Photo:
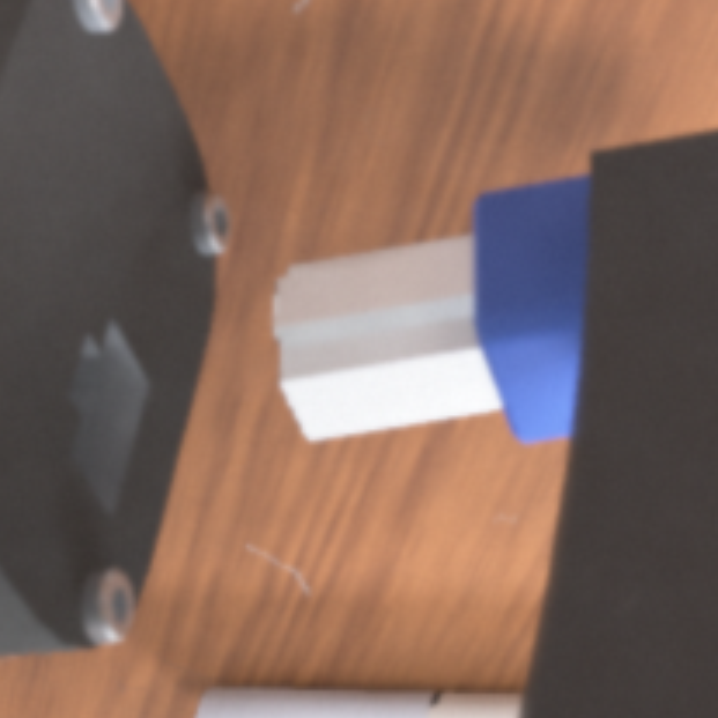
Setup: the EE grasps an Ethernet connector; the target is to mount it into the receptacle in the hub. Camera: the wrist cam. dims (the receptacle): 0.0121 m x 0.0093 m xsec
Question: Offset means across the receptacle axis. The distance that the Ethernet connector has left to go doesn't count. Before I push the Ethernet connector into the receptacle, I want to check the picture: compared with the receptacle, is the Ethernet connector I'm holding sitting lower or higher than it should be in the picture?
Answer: higher
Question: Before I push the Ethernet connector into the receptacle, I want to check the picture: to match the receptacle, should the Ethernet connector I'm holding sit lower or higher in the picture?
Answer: lower
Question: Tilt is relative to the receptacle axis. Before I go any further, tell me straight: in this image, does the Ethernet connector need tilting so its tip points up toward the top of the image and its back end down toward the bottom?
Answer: Yes
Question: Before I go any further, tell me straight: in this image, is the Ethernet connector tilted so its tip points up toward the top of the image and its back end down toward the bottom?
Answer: No
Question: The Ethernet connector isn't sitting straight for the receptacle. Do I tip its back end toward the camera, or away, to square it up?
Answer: Toward
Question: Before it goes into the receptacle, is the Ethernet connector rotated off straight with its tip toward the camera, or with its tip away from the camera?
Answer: It's rotated with its tip toward the camera.
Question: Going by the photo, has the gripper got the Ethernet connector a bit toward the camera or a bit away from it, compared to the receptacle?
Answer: A bit away from the camera, 10.9 mm.
